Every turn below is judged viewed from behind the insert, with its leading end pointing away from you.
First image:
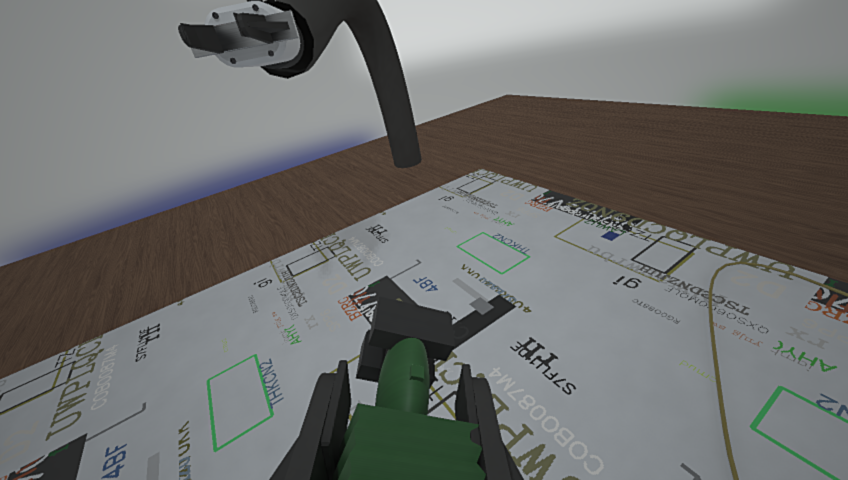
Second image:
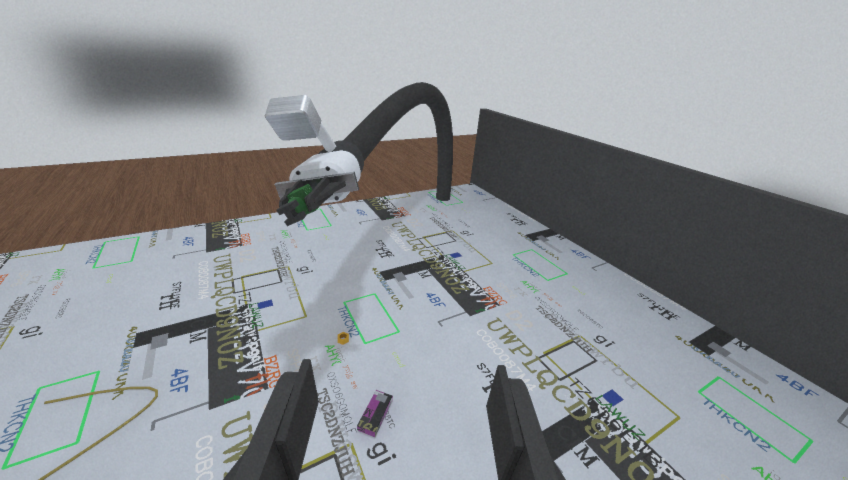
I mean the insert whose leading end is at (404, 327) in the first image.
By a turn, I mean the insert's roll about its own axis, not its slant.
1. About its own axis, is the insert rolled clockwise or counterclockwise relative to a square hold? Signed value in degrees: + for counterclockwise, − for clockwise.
-15.4
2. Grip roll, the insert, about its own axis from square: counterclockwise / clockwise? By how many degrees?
Clockwise, 15.4°
